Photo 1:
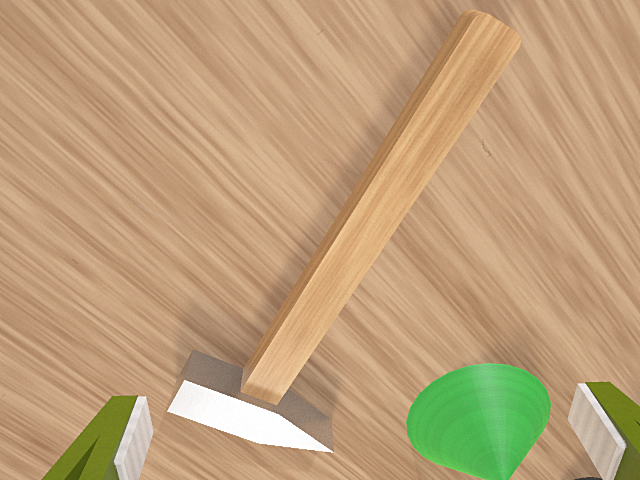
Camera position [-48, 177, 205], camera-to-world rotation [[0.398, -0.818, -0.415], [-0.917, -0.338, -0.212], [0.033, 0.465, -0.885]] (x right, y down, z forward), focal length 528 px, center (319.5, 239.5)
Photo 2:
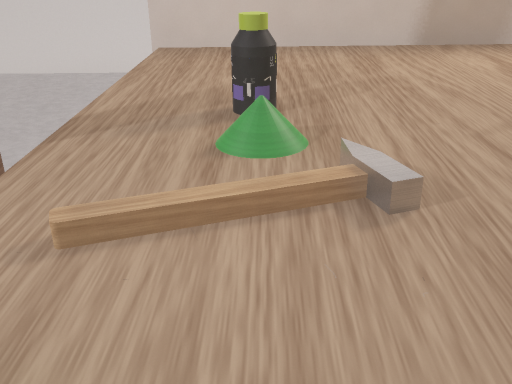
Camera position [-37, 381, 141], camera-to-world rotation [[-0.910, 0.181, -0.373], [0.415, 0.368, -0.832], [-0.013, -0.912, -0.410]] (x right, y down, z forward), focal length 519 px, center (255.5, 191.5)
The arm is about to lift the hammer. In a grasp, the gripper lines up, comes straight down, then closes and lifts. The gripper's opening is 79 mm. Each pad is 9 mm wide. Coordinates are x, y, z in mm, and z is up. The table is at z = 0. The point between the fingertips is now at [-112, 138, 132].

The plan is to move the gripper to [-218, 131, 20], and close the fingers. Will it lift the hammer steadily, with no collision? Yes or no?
No

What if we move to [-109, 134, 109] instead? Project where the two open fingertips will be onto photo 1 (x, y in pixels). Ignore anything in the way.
[195, 330] and [545, 321]

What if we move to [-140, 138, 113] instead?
[139, 432] and [465, 422]

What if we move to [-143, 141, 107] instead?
[129, 418] and [442, 409]
